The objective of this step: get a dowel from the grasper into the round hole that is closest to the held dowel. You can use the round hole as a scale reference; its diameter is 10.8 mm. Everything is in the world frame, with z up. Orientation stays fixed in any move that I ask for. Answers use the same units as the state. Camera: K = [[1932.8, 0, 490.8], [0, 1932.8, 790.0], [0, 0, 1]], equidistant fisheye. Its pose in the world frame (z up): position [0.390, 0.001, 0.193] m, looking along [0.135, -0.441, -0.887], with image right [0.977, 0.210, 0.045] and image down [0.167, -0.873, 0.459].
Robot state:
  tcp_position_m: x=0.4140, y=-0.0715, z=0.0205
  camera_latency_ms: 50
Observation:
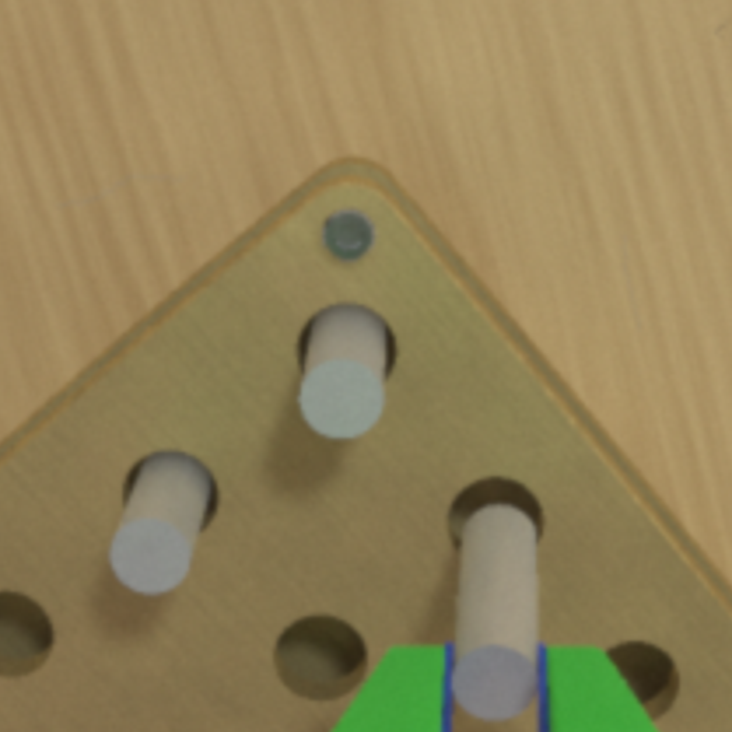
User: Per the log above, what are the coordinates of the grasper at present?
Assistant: x=0.4140, y=-0.0715, z=0.0205
